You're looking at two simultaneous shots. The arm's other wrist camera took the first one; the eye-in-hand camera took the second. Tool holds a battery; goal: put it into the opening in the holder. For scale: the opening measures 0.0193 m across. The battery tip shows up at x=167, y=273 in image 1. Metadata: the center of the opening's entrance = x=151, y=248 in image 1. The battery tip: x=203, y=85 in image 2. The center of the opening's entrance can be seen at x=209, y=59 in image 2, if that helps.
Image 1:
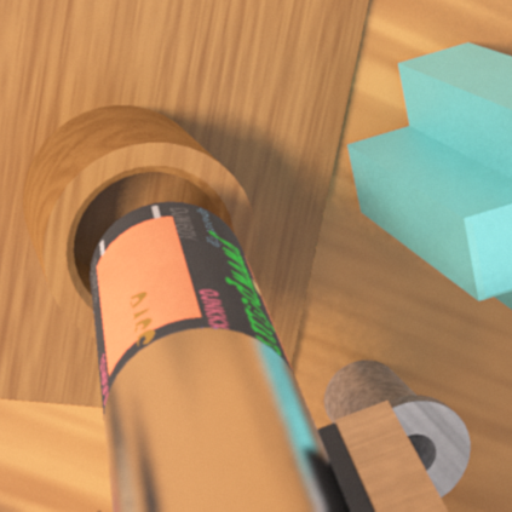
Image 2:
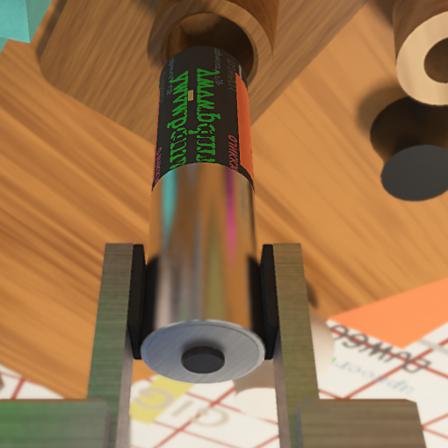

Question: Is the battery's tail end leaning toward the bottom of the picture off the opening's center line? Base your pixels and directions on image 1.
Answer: Yes
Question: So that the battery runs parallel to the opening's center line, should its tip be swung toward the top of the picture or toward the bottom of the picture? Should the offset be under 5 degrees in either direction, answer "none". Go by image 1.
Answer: none
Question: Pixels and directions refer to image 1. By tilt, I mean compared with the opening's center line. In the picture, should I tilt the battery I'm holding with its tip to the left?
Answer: Yes
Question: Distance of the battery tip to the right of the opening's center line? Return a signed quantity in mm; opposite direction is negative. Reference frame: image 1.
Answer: 0.0
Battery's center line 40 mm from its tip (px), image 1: x=212, y=455
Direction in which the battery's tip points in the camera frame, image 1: [0.00, -0.32, 0.95]
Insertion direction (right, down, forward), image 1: [-0.12, -0.26, 0.96]
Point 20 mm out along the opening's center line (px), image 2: x=195, y=118
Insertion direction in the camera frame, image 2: [0.14, -0.82, 0.56]
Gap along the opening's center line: 9.4 mm
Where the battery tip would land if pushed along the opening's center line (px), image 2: x=209, y=59
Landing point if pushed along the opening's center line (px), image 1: x=151, y=248
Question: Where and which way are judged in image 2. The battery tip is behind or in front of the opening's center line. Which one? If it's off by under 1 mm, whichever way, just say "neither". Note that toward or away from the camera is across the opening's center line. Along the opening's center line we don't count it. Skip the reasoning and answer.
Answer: neither
